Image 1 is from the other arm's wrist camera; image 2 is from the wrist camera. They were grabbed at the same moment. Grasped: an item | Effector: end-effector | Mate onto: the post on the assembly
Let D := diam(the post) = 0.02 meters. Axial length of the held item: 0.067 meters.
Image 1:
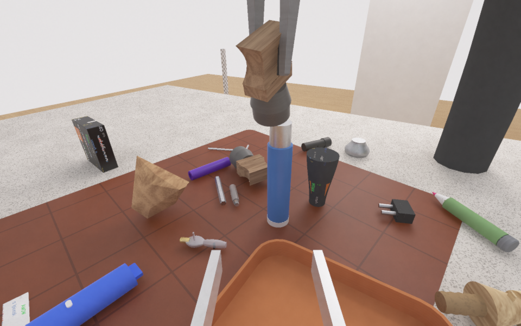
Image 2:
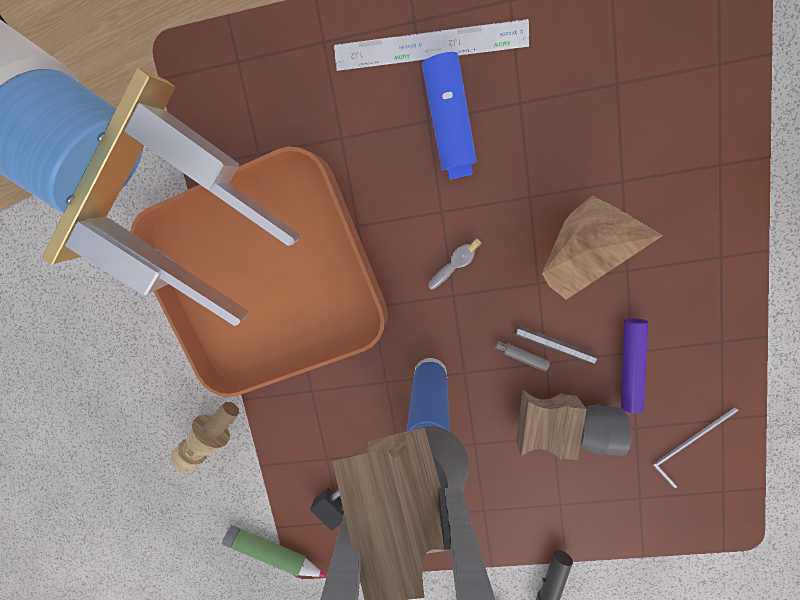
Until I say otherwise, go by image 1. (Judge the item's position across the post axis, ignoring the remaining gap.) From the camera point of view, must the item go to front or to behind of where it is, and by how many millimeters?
To behind, 2.9 mm
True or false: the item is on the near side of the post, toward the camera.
True
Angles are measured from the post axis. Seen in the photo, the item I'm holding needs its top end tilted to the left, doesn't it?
No
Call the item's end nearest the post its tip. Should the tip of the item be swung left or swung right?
It should be swung left.
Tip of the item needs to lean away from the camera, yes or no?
No
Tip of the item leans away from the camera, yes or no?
Yes
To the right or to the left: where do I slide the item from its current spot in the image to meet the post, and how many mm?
To the right, 8.3 mm
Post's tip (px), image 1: (280, 122)
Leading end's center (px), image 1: (271, 114)
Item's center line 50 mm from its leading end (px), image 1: (267, 58)
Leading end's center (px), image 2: (433, 462)
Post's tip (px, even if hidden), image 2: (426, 467)
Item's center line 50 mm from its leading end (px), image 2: (395, 504)
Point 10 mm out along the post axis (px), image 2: (426, 481)
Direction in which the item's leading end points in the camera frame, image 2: [0.33, 0.09, 0.94]
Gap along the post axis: 8.1 mm
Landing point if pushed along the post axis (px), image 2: (433, 452)
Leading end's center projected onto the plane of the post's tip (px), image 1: (271, 123)
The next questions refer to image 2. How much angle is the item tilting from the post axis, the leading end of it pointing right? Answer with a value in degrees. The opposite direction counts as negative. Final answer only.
14.7
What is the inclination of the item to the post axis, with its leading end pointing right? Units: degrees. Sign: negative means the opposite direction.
14.7
